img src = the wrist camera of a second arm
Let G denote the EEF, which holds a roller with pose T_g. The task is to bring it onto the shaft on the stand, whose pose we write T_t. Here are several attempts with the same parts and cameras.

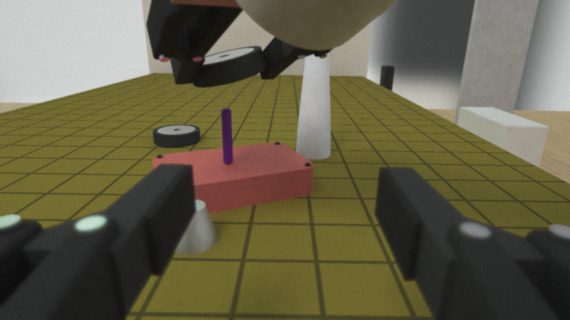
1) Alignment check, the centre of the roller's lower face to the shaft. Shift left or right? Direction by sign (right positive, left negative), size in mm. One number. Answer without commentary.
-3.1
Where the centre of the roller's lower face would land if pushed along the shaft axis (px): (231, 110)

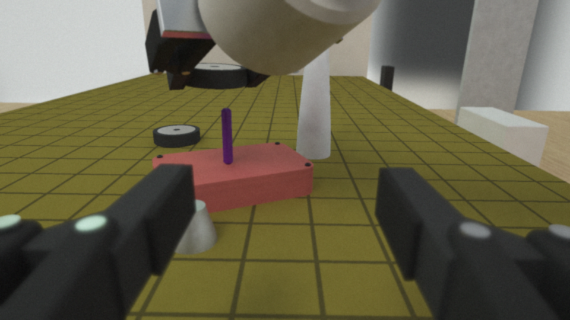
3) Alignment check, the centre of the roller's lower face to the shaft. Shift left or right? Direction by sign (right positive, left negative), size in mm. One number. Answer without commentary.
6.7
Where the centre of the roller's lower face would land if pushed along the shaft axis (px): (215, 100)
